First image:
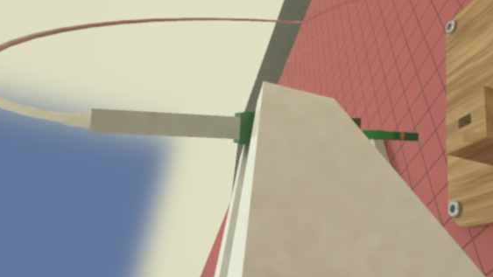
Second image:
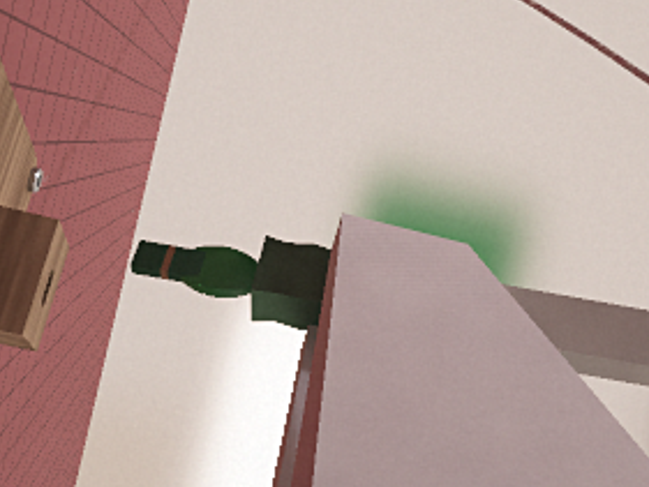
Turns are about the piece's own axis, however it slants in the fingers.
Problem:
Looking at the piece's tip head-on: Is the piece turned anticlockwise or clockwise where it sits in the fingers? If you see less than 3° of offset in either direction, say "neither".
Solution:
Clockwise
